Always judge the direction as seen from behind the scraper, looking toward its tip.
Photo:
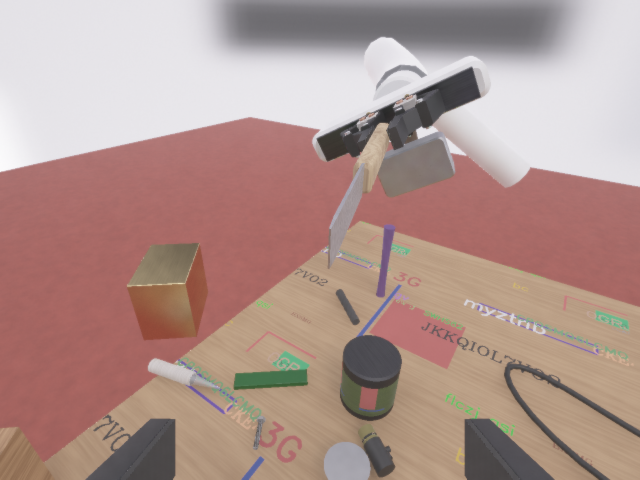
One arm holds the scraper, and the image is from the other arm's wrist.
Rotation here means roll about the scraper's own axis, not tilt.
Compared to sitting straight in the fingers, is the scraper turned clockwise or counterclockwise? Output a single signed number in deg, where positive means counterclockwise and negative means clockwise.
28
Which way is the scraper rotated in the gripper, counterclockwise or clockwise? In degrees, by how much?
counterclockwise, 28 deg
